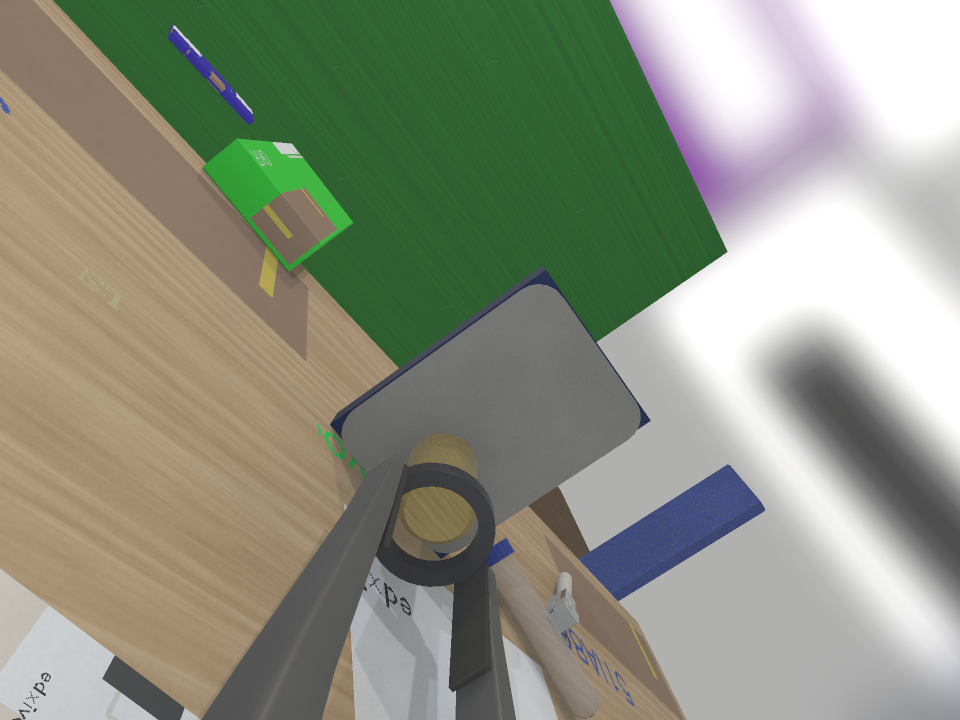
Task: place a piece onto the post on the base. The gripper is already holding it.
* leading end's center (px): (433, 519)
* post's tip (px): (437, 511)
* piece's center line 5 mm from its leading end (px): (432, 528)
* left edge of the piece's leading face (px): (371, 512)
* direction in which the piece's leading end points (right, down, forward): [0.00, -0.24, 0.97]
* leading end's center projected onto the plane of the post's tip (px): (433, 516)
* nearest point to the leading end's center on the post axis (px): (437, 514)
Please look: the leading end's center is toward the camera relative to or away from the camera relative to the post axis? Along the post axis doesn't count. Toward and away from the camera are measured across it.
away
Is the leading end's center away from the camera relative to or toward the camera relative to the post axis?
away
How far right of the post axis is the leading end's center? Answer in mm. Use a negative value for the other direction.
-0.9
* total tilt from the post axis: 0 deg
